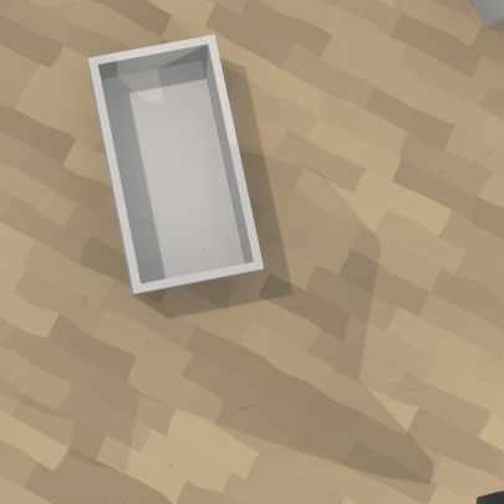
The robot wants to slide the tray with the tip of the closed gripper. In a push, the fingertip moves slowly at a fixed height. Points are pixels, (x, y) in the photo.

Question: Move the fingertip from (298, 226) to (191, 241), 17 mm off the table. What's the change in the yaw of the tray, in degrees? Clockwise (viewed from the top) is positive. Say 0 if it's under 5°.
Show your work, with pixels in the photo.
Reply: In the photo, it goes mostly left.
The center of mass is at (172, 169).
The push's line passes below the center of mass.
Pushing left, below the center of mass, turns it clockwise.
Answer: 26
